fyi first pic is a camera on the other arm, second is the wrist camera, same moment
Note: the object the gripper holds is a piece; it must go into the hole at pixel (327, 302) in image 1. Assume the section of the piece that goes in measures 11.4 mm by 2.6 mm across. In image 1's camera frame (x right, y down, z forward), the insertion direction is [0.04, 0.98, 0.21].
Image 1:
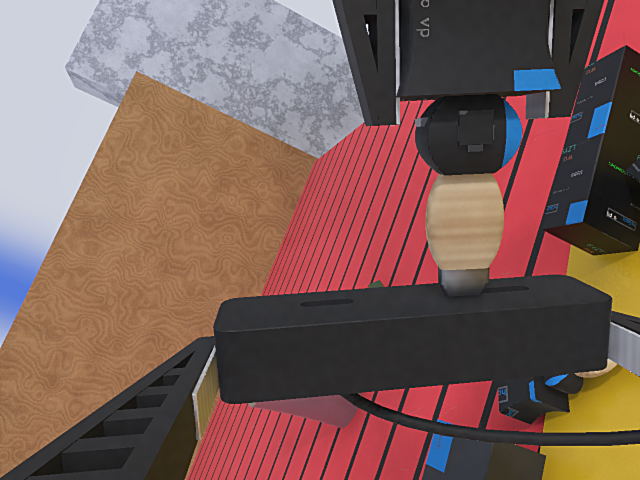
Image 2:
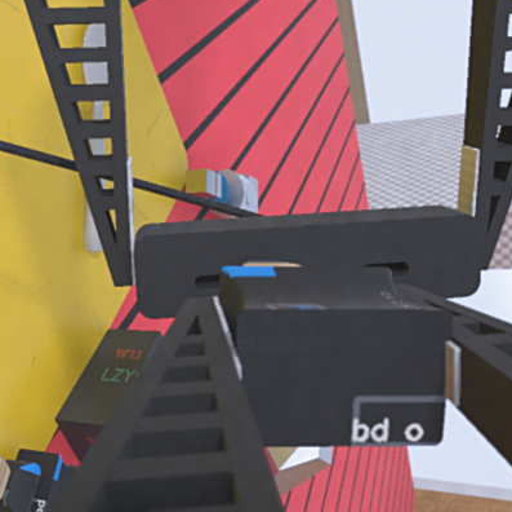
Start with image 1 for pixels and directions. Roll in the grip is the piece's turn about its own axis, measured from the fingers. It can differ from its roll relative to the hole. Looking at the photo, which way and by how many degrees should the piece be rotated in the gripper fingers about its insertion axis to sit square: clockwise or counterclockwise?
counterclockwise, 4°
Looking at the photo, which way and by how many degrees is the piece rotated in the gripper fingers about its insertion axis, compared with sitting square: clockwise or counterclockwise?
clockwise, 4°
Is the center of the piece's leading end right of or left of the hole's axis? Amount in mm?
30.4 mm right
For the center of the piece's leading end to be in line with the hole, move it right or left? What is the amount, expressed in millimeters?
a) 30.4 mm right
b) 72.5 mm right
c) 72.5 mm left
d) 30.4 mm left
d
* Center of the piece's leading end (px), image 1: (463, 294)
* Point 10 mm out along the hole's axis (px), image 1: (325, 259)
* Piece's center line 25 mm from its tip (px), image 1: (464, 182)
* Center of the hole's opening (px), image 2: (385, 269)
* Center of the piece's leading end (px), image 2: (263, 264)
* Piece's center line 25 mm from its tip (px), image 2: (284, 294)
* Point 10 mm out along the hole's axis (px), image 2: (400, 280)
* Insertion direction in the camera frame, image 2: [-0.05, -0.15, 0.99]
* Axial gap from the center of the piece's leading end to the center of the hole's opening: 0.9 mm
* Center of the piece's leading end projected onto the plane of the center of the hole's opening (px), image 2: (263, 263)
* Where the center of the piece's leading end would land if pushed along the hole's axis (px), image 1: (463, 297)
